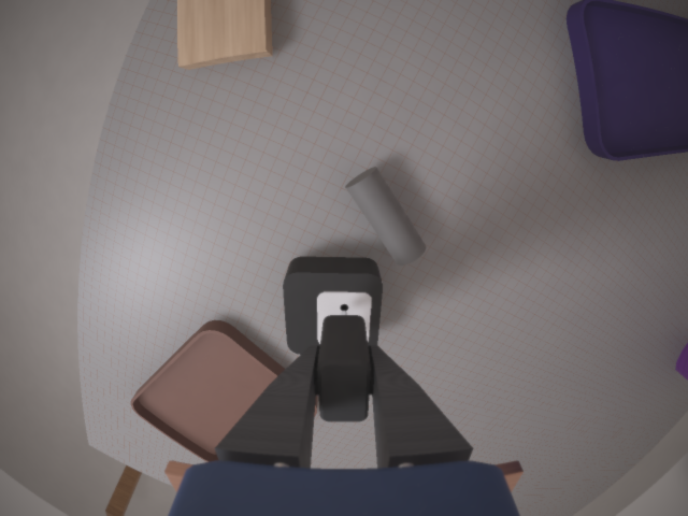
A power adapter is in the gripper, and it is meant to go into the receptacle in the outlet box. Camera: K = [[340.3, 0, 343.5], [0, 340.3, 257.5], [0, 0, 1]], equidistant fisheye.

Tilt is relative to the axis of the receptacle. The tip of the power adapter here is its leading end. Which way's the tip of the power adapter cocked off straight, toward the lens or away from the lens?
Away
